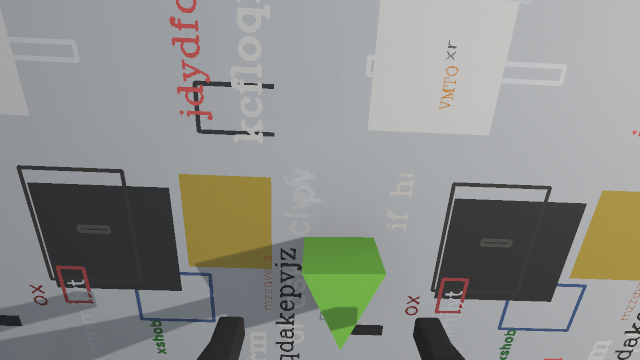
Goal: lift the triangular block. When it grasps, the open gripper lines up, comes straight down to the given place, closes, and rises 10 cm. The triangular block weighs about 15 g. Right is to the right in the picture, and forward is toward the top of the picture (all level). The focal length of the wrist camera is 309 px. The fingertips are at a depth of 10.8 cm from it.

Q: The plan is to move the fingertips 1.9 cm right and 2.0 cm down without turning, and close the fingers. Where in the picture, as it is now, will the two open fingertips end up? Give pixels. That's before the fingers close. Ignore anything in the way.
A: [302, 287] and [445, 288]

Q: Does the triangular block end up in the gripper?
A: Yes

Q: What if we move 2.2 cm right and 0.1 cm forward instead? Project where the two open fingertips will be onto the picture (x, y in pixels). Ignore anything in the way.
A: [307, 323] and [475, 324]
